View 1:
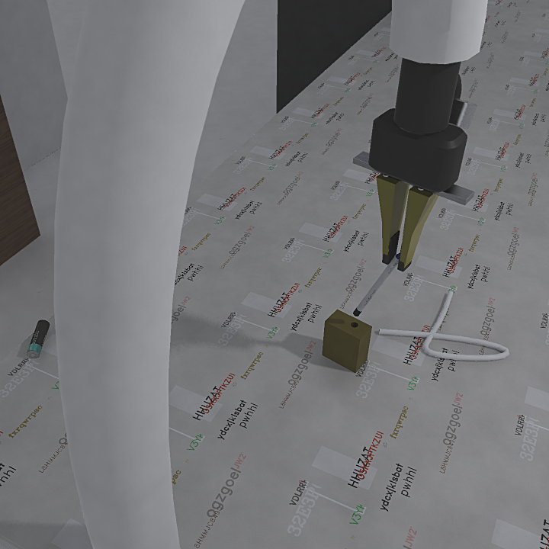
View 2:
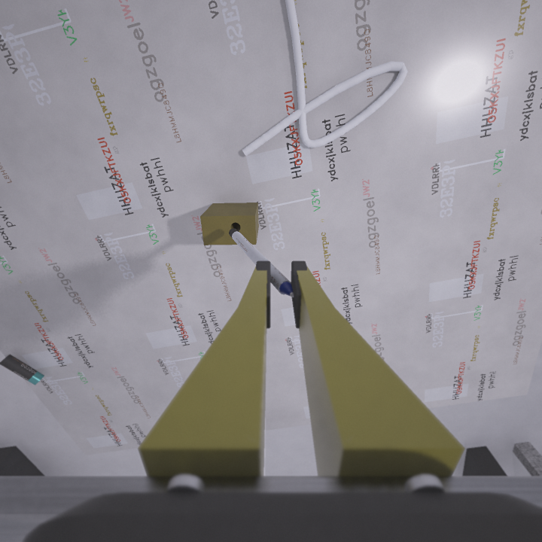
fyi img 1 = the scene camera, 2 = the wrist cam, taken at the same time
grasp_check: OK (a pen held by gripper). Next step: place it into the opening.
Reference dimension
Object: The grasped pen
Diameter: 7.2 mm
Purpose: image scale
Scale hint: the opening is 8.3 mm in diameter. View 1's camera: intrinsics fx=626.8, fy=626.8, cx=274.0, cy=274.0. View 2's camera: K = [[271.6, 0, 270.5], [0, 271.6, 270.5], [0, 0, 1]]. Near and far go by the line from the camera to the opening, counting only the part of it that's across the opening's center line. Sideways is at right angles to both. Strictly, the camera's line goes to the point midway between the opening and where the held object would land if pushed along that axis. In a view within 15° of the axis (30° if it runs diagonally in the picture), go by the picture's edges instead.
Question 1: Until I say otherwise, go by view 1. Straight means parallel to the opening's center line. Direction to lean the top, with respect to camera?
Away from the camera.

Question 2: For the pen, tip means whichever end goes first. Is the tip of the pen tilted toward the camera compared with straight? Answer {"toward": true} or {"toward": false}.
{"toward": false}

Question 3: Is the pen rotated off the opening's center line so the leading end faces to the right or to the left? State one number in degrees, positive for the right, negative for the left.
-19

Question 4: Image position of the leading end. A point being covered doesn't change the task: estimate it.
(355, 314)

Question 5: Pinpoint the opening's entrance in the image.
(354, 324)

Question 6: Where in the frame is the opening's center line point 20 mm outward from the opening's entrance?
(356, 311)

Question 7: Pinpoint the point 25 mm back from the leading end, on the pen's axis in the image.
(365, 301)

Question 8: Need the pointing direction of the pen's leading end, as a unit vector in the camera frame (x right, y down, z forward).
[-0.31, 0.58, 0.75]

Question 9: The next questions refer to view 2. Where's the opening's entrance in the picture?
(235, 227)

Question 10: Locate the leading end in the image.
(233, 232)

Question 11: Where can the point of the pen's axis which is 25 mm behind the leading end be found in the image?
(241, 241)

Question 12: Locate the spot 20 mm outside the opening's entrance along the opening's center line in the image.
(232, 234)

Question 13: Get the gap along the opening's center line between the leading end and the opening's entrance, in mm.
15.6

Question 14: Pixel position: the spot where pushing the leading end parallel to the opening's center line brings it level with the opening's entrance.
(235, 226)

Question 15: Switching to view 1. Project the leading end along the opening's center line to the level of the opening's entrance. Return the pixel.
(354, 324)

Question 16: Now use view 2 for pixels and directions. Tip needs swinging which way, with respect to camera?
Toward the camera.

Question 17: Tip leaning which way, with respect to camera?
Away from the camera.
